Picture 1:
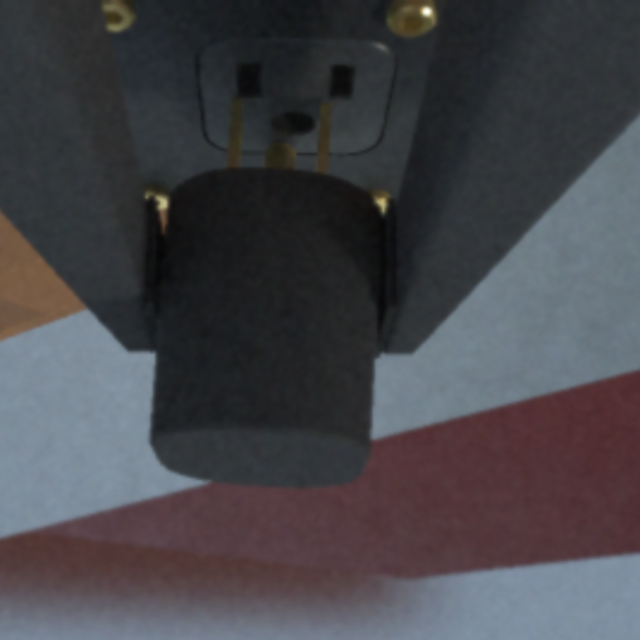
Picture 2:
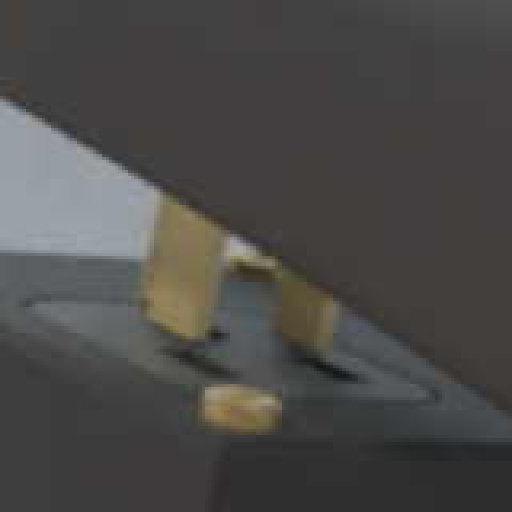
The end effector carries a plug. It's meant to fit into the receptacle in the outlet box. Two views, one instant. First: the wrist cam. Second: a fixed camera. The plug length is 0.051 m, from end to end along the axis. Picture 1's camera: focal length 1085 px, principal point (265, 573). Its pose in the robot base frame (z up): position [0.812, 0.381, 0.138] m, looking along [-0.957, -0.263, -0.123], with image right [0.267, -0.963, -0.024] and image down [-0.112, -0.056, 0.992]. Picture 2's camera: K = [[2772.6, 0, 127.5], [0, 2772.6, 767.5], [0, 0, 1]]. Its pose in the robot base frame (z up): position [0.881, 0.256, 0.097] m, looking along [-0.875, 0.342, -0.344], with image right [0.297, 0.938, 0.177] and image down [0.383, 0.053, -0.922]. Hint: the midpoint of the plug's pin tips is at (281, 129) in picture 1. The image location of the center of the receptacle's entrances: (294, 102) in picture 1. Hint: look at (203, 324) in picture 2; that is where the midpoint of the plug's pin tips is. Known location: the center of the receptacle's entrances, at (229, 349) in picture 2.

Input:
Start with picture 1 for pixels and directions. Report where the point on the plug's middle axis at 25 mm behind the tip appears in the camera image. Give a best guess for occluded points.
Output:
(270, 290)

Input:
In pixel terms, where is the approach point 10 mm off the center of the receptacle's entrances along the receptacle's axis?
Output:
(293, 168)

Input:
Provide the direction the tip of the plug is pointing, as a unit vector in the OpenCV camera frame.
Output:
[0.06, -0.99, 0.11]

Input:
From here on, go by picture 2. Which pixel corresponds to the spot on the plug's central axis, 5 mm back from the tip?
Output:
(216, 265)

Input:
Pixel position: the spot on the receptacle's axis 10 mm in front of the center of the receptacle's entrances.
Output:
(253, 228)

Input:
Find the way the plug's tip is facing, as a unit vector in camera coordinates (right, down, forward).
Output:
[-0.20, 0.93, 0.31]

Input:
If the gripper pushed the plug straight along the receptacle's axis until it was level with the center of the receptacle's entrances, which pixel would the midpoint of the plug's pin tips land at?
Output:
(202, 328)

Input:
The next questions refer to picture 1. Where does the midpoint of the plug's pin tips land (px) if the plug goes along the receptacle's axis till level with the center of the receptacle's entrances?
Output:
(281, 126)

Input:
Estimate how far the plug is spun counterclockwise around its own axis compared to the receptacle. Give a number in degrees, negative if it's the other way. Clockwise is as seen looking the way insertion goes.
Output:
0

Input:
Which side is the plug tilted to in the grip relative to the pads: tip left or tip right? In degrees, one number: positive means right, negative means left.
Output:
+3

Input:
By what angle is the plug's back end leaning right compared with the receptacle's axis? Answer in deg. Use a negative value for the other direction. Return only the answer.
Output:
-2

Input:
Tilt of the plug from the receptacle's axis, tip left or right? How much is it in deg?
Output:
2° right

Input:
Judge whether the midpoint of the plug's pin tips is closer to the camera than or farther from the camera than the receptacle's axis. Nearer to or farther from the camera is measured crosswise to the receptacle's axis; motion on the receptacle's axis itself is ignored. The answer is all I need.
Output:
farther

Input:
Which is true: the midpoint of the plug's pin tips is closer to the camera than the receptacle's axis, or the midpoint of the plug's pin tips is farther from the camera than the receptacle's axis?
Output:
farther

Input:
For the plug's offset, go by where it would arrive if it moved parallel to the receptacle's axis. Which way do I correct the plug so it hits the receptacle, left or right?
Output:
right

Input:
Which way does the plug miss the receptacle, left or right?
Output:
left
